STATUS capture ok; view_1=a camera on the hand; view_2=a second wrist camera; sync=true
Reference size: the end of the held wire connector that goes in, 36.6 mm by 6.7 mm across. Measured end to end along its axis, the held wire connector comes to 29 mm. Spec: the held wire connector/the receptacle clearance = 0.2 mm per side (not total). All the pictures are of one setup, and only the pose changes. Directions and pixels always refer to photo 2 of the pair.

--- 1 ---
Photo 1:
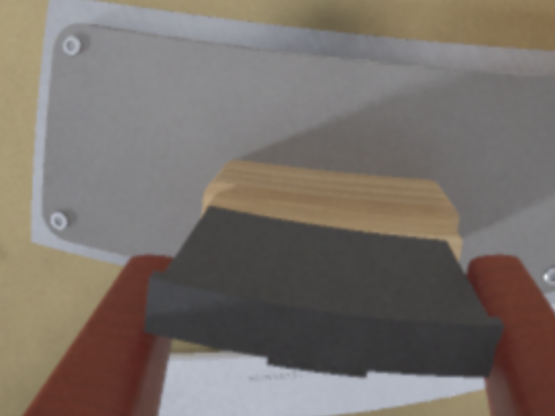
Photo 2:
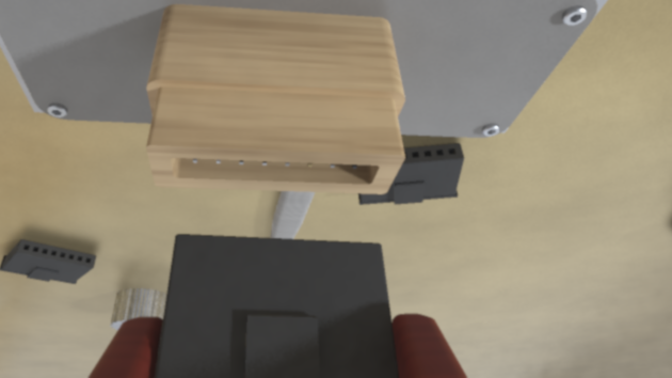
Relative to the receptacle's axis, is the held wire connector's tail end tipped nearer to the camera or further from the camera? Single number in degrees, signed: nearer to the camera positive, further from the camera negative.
1
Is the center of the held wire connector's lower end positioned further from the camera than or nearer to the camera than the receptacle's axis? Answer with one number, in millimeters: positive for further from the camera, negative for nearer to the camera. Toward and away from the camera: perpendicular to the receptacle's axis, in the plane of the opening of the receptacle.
8
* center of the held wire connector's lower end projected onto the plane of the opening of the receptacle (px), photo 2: [279, 192]

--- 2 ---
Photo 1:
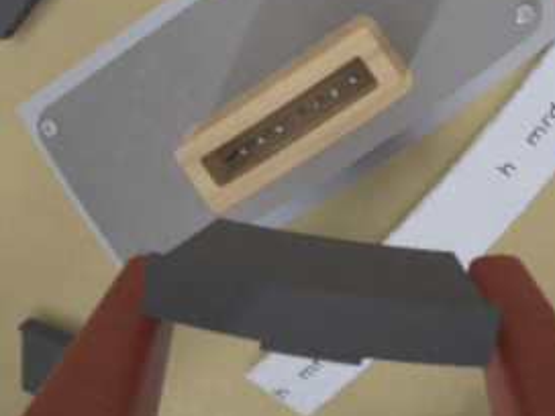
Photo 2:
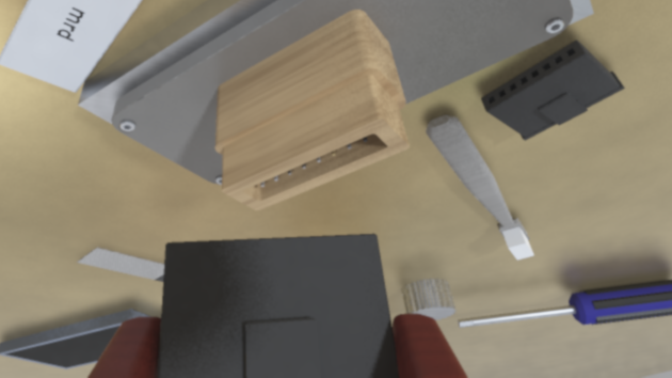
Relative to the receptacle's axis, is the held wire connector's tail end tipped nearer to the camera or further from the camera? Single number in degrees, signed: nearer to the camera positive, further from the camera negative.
-10
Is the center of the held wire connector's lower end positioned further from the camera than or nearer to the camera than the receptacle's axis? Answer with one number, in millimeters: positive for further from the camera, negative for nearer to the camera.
-17
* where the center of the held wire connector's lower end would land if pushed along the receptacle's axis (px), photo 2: [268, 131]

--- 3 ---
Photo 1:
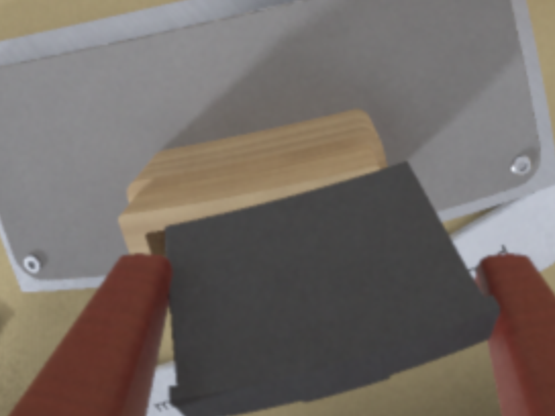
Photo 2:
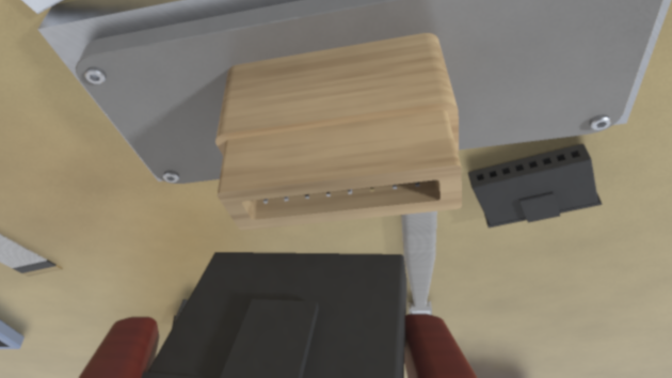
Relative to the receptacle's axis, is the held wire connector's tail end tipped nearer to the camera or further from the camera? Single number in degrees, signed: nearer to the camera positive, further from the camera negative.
24
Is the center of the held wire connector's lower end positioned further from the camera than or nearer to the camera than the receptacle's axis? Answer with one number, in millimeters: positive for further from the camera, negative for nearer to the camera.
8
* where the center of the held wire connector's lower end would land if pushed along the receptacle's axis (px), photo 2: [307, 222]

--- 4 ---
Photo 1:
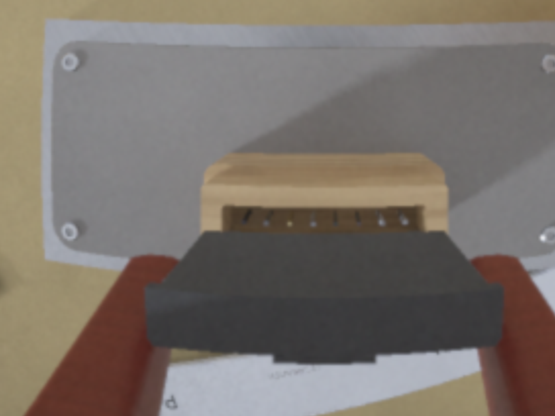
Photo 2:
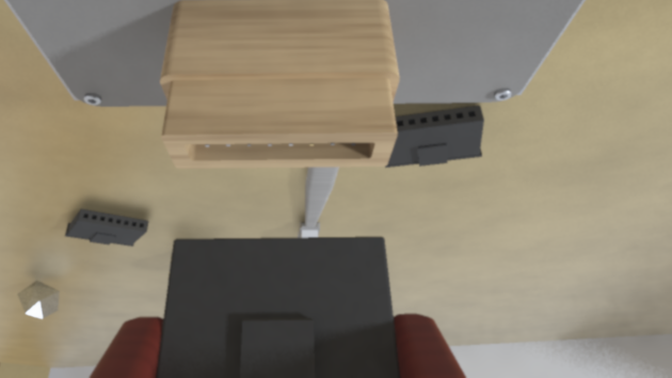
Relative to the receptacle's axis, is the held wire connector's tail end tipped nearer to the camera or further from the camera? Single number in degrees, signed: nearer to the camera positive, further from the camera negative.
0
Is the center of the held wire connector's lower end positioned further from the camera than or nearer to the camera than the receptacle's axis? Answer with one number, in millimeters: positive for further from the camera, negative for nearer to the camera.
0
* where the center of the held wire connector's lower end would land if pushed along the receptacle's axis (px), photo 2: [280, 151]

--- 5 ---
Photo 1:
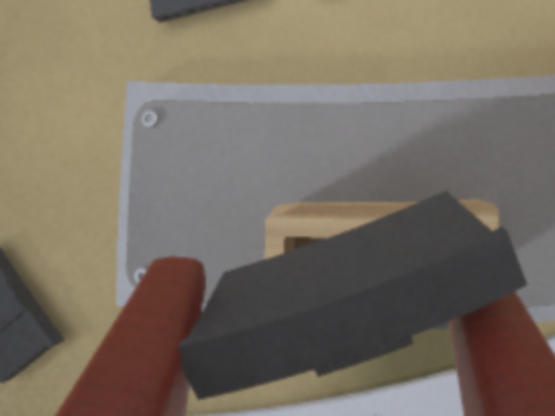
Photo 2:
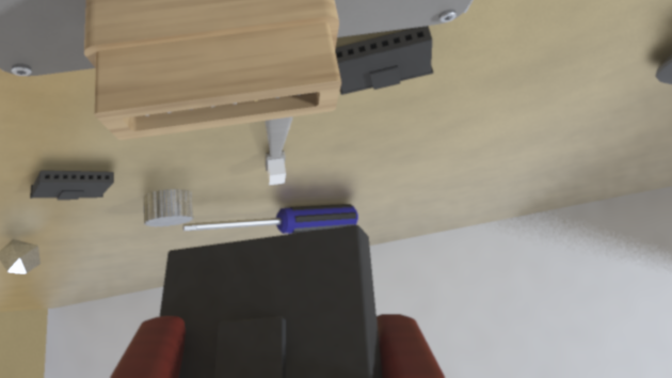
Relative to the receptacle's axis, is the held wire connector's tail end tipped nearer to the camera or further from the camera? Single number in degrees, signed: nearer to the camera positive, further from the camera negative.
9
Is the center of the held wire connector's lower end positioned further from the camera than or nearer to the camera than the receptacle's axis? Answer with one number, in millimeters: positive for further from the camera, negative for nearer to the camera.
3
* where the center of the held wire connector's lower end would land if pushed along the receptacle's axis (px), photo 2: [249, 115]
